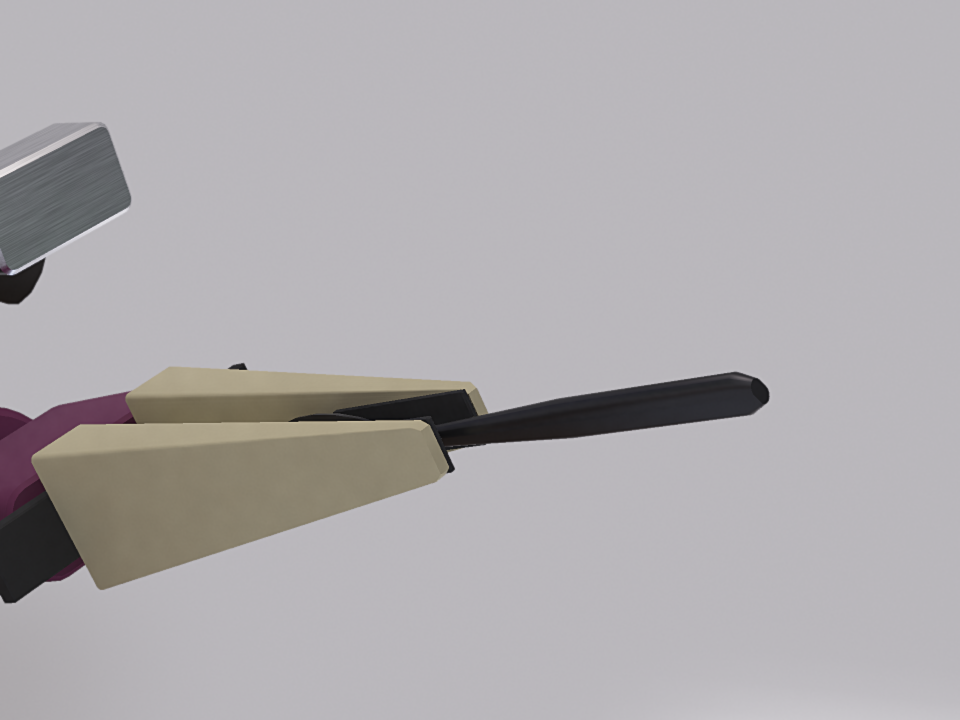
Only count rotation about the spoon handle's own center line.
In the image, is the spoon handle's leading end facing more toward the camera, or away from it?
toward
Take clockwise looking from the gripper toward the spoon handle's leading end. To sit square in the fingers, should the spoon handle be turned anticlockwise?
yes
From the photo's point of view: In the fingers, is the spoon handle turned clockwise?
no
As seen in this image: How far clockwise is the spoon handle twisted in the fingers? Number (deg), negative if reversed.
-28
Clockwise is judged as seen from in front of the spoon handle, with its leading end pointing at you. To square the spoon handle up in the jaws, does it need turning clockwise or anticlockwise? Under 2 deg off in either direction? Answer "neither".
clockwise
